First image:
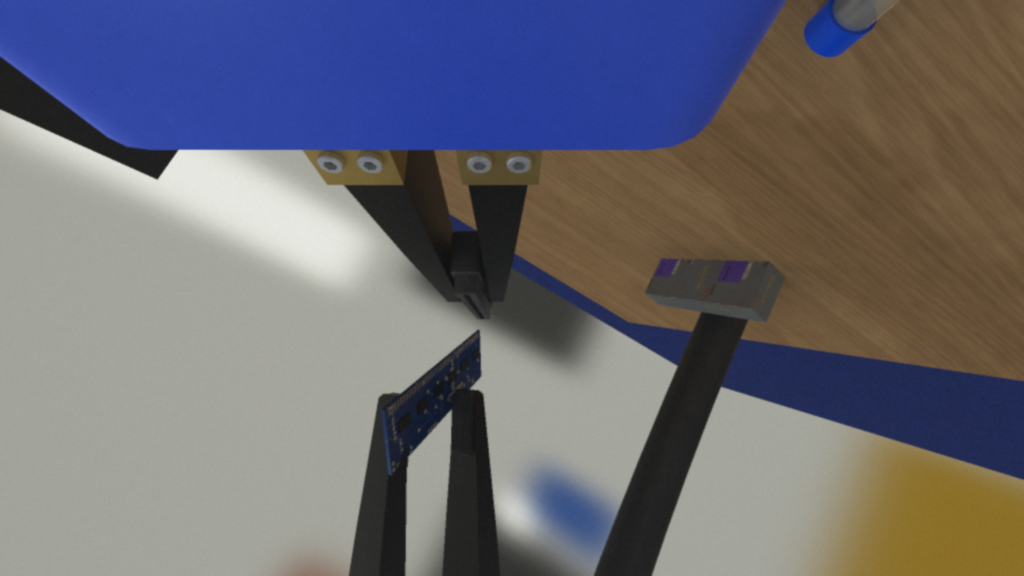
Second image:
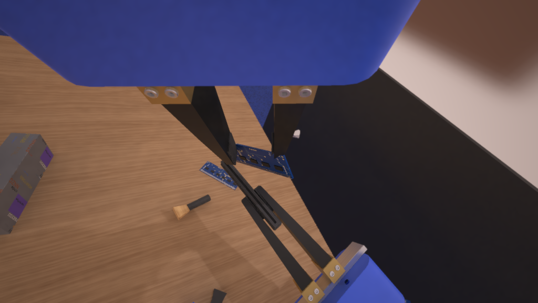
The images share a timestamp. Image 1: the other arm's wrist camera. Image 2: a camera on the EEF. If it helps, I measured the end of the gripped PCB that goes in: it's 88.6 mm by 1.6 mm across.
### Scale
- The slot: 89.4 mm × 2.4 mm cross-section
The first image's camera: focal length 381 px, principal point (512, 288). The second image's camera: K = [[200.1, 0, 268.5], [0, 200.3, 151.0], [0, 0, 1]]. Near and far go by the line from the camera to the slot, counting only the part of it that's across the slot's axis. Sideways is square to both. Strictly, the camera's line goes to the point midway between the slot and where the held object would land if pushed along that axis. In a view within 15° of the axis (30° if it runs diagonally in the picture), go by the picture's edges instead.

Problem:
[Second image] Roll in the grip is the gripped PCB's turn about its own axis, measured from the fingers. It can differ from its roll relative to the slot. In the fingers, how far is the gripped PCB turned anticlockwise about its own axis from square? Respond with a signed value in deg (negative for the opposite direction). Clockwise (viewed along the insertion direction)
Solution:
-31.0

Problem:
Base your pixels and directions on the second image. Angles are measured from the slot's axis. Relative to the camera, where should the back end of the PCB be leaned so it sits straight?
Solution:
Toward the camera

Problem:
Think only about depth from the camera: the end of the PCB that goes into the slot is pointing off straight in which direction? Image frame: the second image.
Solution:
Toward the camera

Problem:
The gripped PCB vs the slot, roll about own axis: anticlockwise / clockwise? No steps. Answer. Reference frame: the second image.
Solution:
Anticlockwise

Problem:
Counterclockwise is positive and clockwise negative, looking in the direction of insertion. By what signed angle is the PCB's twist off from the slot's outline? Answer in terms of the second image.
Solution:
+20.7°

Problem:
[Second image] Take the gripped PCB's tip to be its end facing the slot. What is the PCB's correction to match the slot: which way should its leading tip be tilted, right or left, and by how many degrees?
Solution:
Left, 9.2 degrees

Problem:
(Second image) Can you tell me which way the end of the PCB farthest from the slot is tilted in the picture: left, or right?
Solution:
Left

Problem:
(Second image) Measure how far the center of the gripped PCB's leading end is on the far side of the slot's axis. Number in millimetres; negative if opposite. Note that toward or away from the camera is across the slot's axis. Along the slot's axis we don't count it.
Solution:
13.9

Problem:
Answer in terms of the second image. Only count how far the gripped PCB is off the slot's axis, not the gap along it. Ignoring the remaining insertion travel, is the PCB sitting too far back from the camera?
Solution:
Yes.

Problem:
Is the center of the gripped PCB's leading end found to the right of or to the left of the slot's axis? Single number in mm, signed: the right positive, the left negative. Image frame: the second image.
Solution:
14.2

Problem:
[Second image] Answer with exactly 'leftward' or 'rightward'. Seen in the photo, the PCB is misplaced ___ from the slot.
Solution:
rightward

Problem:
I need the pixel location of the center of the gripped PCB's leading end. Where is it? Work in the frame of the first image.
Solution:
(440, 361)

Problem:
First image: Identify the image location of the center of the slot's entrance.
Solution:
(476, 309)

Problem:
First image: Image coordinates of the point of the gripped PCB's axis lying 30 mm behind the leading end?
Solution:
(444, 413)

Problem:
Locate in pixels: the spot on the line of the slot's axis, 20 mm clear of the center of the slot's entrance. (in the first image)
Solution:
(475, 350)

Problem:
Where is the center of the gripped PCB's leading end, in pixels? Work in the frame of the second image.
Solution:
(254, 166)

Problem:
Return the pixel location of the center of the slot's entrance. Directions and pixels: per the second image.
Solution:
(248, 190)

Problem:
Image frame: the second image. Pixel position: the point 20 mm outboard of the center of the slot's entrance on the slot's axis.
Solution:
(246, 185)

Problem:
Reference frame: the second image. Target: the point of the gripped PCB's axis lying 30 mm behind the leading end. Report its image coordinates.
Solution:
(242, 146)

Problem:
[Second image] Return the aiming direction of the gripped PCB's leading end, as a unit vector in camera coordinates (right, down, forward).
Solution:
[0.31, 0.66, 0.68]

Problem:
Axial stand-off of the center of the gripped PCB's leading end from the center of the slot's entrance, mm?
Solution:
25.0 mm

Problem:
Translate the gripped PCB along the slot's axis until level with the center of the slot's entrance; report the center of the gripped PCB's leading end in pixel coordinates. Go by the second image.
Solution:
(256, 174)

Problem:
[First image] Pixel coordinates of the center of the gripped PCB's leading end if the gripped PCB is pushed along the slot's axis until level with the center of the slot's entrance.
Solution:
(442, 311)

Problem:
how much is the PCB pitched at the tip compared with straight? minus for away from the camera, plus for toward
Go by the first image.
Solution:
+26.4°

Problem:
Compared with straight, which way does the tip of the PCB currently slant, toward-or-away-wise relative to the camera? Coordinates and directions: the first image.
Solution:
Toward the camera
